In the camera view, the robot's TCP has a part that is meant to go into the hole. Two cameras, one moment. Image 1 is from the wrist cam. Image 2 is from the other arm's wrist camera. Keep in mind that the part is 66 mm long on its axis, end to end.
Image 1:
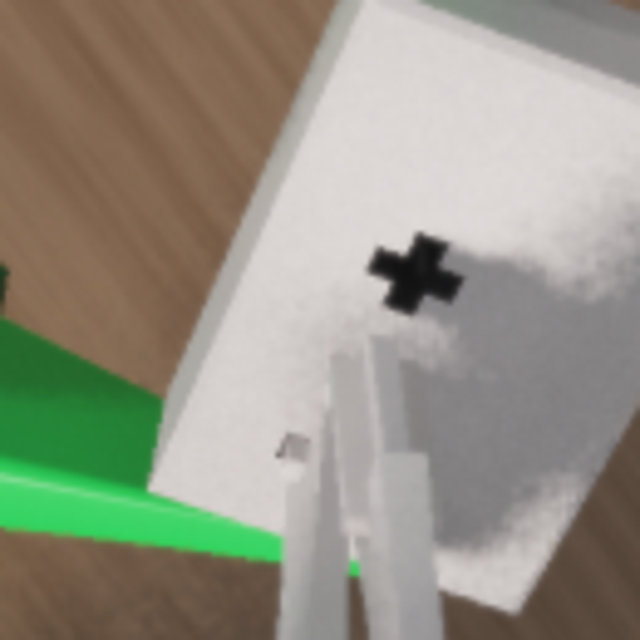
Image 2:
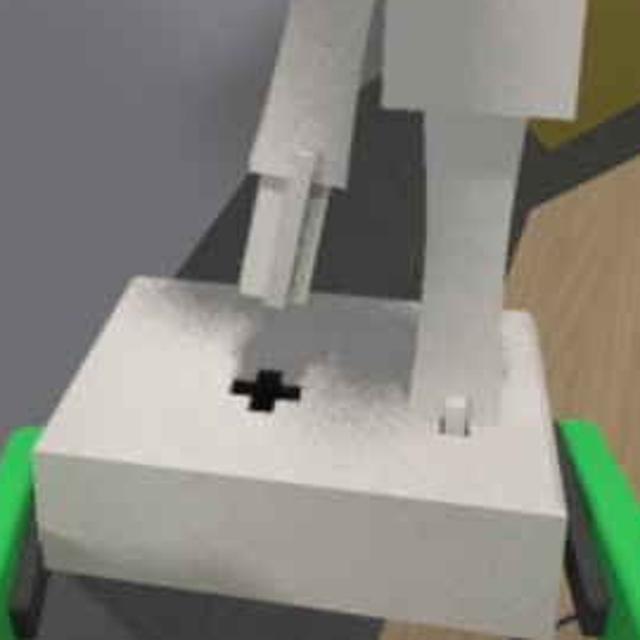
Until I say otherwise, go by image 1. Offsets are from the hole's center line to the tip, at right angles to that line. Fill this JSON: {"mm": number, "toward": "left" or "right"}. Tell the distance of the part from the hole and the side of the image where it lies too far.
{"mm": 3.0, "toward": "left"}
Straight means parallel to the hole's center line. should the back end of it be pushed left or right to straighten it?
left
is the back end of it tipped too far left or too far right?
right
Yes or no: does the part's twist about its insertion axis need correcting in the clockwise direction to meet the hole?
Yes
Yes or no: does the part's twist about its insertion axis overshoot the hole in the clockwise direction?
No
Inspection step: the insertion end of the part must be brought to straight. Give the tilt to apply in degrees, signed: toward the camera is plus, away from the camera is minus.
-13°
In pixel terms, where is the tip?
[374, 365]
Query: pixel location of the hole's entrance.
[414, 274]
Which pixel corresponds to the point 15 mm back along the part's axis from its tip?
[392, 517]
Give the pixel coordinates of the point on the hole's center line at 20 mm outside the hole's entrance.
[411, 415]
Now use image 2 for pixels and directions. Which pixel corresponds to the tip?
[271, 295]
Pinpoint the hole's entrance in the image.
[265, 390]
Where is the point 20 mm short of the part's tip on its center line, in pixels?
[309, 111]
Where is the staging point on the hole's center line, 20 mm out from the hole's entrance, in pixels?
[266, 227]
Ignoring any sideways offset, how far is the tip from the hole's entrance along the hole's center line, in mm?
13.6 mm
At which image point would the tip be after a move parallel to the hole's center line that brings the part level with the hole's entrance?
[270, 406]
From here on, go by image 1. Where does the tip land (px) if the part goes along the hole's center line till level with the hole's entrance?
[378, 272]
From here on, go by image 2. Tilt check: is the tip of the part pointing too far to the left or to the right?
left
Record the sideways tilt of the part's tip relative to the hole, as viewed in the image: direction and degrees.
Left, 11°
